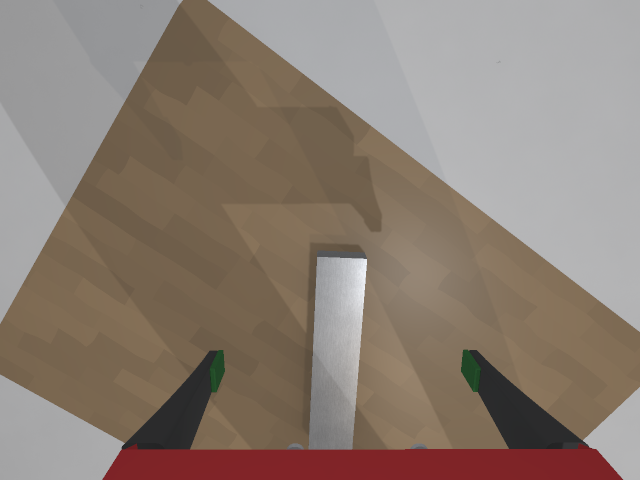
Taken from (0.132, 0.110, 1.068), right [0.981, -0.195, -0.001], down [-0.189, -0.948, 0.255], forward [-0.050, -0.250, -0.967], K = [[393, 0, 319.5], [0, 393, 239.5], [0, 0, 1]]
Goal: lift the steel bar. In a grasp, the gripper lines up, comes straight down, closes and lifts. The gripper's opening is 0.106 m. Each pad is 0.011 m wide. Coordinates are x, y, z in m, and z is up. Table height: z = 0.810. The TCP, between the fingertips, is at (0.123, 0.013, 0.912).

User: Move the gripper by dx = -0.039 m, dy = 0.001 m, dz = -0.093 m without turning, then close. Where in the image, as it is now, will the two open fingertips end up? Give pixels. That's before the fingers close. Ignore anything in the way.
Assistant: (200, 293) and (356, 293)

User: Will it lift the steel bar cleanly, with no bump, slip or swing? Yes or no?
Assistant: No

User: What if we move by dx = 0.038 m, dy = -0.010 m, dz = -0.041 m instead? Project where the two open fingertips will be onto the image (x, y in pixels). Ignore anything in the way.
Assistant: (313, 323) and (506, 323)

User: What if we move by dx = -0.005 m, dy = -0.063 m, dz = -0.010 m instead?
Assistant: (251, 457) and (458, 457)

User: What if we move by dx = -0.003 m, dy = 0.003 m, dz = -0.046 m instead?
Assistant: (236, 310) and (426, 310)

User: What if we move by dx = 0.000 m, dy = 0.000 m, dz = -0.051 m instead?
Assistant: (245, 311) and (430, 310)

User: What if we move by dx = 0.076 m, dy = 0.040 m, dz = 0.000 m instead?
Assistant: (377, 244) and (634, 244)

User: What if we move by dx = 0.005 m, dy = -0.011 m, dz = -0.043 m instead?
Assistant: (256, 333) and (445, 332)

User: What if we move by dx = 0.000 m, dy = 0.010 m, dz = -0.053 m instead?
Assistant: (241, 293) and (427, 293)

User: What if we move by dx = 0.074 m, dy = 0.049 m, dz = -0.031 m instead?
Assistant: (362, 209) and (582, 209)
